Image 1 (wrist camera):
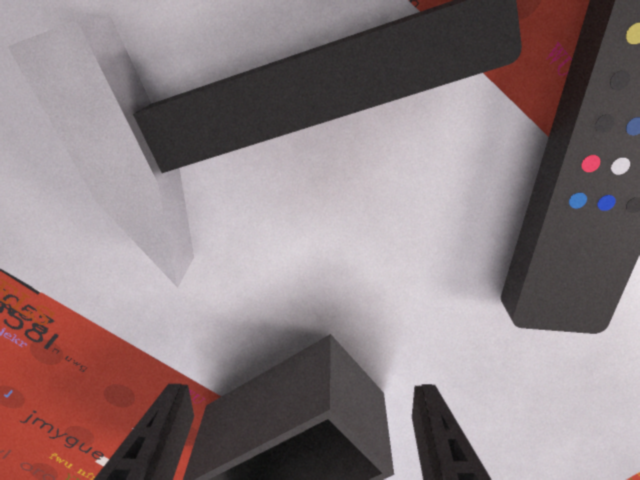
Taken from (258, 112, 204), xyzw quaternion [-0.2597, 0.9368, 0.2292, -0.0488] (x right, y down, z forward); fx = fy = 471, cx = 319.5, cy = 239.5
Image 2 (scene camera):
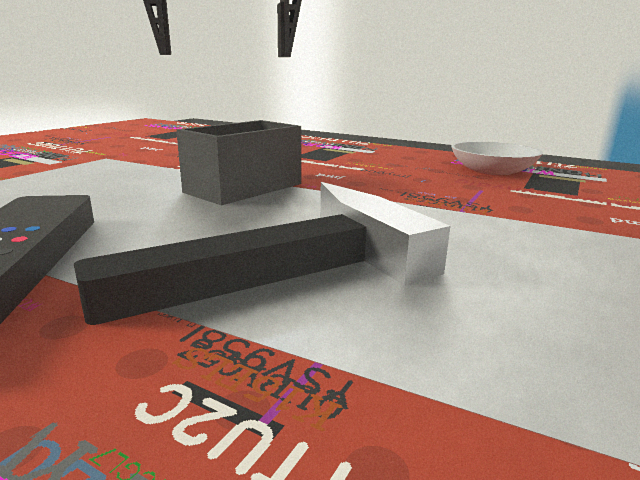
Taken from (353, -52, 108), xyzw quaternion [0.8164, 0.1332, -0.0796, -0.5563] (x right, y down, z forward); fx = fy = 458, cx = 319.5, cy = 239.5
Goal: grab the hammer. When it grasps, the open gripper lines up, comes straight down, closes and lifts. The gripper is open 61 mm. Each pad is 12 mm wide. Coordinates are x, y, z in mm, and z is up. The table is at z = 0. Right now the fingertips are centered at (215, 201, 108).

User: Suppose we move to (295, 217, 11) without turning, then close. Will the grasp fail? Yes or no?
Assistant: No

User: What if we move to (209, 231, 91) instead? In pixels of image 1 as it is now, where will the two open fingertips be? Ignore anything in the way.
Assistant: (185, 424) and (365, 425)

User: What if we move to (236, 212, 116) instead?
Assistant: (91, 417) and (323, 418)
